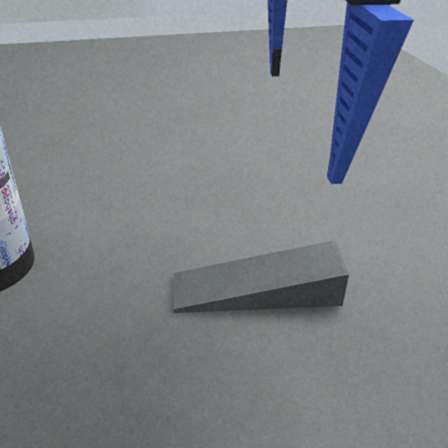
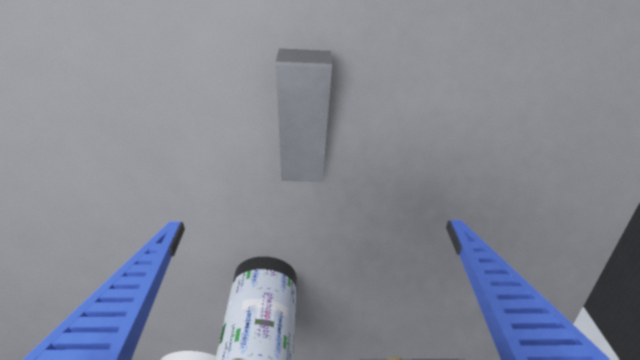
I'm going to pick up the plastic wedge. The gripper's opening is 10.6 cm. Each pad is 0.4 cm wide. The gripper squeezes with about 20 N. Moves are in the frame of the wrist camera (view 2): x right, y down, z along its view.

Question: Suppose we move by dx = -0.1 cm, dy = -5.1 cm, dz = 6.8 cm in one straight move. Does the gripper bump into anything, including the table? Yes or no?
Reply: No

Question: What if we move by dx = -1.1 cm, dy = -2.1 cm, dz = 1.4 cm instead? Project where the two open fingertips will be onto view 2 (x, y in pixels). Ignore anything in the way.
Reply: [171, 173] and [411, 173]

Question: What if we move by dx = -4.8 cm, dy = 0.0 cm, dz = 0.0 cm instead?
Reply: [65, 225] and [329, 223]

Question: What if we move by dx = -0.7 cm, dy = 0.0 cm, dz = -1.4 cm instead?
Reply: [150, 230] and [441, 228]

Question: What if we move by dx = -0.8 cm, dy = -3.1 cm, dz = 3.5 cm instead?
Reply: [194, 155] and [405, 154]

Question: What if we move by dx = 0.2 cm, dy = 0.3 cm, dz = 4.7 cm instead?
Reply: [221, 220] and [419, 219]

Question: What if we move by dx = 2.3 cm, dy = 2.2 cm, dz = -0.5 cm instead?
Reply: [238, 282] and [510, 280]

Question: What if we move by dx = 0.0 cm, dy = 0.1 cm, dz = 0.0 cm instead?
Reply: [184, 227] and [446, 226]

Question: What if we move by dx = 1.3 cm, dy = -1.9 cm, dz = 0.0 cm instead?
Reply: [217, 179] and [479, 178]
